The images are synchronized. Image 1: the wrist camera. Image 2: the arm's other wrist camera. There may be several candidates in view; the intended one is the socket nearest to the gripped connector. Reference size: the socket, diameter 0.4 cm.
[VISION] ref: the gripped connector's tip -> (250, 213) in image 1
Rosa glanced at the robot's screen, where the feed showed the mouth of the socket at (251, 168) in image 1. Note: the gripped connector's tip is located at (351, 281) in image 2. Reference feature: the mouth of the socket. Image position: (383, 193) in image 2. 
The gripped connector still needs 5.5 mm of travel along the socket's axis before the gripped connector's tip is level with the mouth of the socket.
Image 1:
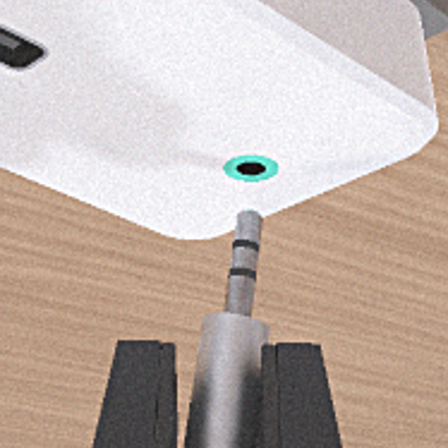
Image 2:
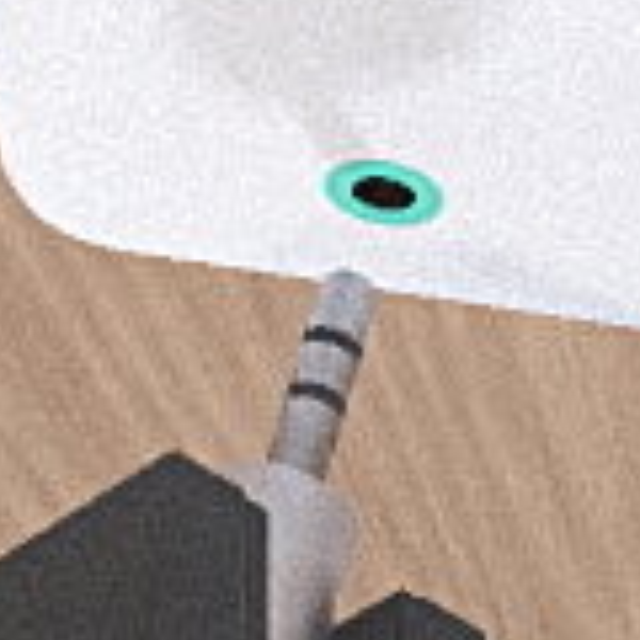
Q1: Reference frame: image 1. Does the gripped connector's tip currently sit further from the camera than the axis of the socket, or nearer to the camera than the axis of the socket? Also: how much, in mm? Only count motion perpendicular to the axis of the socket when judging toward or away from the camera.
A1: 1.6 mm further
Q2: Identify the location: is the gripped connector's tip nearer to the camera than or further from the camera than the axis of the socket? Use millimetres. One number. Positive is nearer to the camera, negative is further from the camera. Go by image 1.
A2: -1.6
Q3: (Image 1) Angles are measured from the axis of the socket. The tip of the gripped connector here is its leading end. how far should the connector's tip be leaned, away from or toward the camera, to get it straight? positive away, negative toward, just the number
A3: +2°
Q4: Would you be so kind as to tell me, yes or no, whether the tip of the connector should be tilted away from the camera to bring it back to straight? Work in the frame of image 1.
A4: Yes
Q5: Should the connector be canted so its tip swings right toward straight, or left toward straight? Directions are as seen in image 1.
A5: Left
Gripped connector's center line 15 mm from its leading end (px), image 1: (234, 333)
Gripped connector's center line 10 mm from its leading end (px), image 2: (306, 435)
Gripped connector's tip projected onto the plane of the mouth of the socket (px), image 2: (363, 199)
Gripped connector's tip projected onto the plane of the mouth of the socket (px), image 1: (249, 174)
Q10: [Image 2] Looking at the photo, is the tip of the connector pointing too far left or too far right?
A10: It's pointing too far right.
